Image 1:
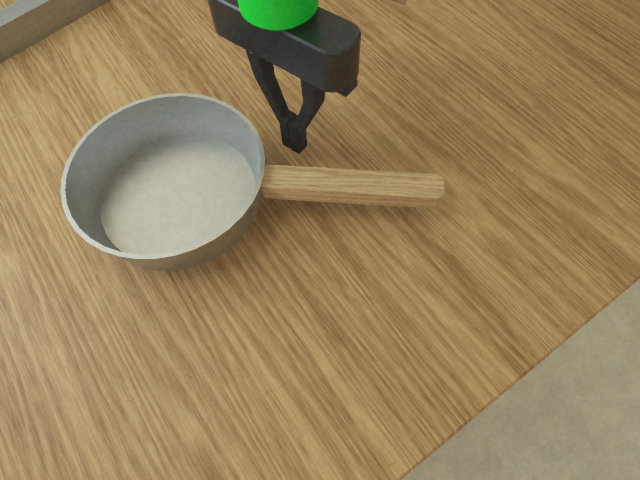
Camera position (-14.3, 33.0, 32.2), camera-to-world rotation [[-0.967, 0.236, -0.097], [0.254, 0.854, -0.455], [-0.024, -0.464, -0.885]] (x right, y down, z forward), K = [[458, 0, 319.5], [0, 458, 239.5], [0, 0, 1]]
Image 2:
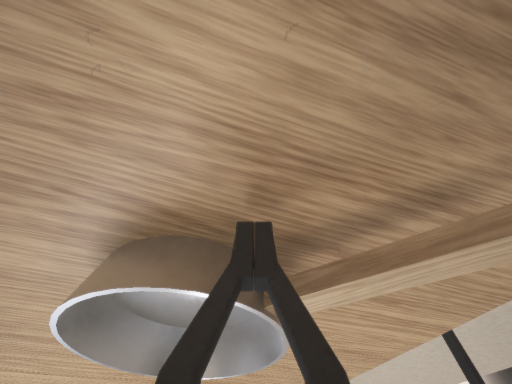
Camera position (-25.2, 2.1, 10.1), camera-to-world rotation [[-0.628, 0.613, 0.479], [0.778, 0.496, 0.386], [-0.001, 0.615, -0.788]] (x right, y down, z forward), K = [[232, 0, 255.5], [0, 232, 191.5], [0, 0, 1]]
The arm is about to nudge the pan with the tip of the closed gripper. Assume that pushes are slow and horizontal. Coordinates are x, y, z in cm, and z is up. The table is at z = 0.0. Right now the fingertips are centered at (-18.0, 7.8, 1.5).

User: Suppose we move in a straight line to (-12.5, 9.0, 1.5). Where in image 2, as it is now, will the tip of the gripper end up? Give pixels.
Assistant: (216, 280)

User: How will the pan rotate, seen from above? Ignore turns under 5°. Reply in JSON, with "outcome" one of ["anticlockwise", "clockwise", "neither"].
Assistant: {"outcome": "neither"}

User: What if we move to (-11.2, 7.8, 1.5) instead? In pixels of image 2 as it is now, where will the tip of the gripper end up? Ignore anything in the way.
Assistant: (192, 282)

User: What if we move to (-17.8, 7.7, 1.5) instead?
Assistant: (251, 229)
